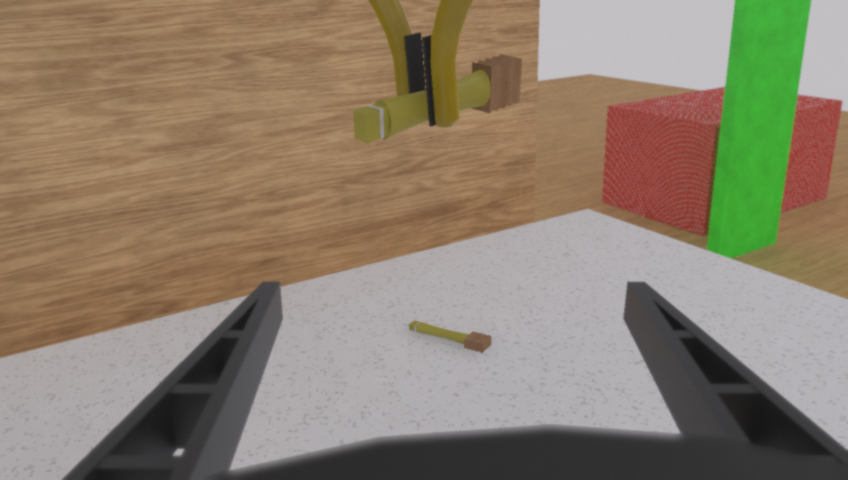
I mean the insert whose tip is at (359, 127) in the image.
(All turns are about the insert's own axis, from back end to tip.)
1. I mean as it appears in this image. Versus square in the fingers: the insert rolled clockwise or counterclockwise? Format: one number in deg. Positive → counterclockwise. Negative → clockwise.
-6
